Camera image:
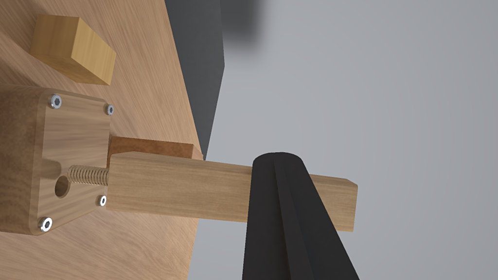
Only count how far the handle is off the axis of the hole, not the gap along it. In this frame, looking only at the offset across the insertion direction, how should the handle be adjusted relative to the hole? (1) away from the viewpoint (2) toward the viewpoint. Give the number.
1

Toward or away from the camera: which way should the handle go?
Away from the camera

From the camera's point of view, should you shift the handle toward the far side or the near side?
The far side

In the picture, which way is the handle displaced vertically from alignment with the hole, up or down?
Up

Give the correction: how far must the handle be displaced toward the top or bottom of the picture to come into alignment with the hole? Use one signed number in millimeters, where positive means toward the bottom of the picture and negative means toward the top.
+6 mm

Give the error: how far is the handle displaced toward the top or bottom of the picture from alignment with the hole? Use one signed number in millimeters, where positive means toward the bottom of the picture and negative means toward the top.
-6 mm
